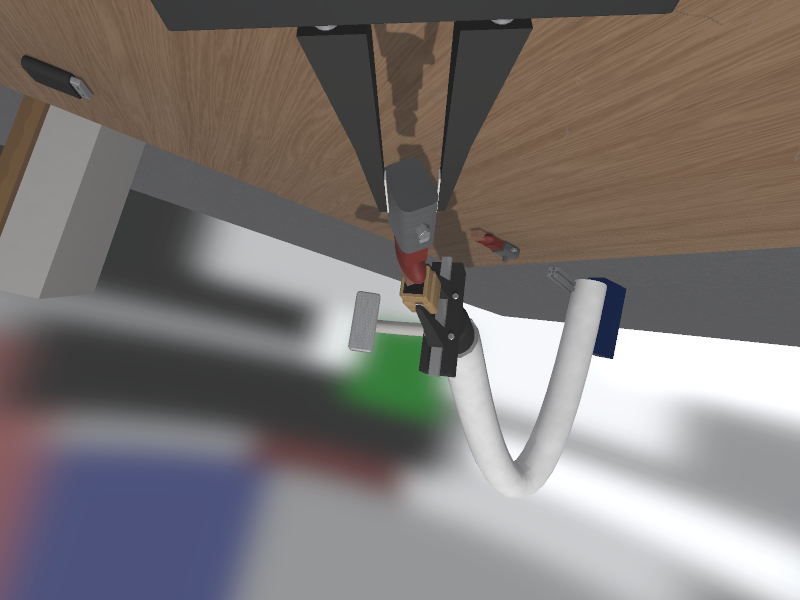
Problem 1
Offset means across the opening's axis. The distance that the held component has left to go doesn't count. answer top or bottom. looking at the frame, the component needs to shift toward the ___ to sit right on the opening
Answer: top

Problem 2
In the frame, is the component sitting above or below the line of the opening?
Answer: Below

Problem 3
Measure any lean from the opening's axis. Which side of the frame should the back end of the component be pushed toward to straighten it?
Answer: Left

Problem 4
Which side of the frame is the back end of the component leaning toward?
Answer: Right

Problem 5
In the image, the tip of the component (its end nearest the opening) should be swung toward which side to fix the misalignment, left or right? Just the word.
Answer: right

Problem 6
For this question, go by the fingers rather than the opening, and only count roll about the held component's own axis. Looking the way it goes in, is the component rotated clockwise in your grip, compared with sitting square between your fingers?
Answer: No

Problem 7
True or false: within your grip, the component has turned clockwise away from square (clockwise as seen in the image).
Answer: False

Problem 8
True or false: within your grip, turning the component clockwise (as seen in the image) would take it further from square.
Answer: False

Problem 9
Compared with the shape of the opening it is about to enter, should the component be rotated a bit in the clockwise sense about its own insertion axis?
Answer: Yes

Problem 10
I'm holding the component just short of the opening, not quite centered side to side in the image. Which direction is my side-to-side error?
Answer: Rightward.

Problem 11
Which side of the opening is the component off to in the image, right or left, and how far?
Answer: Right, 1.4 mm

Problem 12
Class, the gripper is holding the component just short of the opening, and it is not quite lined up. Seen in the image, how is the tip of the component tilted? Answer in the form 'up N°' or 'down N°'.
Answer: down 4.0°
